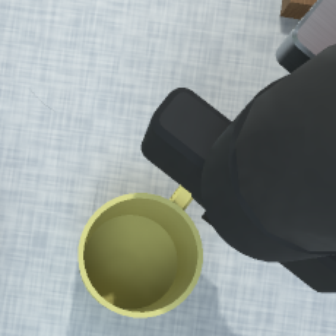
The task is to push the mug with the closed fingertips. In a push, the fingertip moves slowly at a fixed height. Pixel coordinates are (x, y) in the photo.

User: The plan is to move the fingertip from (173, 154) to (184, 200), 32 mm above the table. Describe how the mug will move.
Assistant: It slides, and turns clockwise by about 20° (seen from above).
